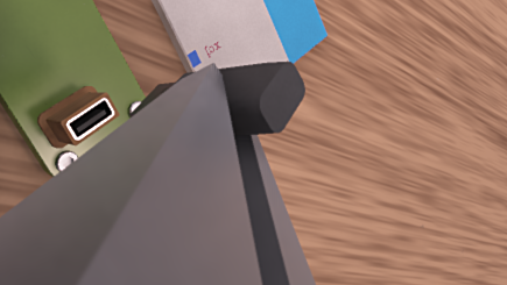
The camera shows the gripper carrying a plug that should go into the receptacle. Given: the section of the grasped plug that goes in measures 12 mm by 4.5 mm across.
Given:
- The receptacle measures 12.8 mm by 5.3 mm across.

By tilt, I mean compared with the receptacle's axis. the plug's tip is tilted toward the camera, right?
yes
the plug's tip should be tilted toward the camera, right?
no
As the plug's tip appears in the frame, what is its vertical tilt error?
Tip tilted down
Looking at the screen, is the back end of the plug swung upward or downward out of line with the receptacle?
upward
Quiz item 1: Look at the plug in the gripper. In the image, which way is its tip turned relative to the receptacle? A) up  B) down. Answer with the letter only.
B
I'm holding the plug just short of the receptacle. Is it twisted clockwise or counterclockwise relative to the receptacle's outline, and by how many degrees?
Counterclockwise, 8 degrees.
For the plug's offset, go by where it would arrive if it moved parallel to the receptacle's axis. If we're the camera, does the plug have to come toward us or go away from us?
toward us
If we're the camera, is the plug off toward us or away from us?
away from us
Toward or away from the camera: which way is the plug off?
Away from the camera
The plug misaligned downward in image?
No
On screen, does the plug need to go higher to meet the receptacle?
No
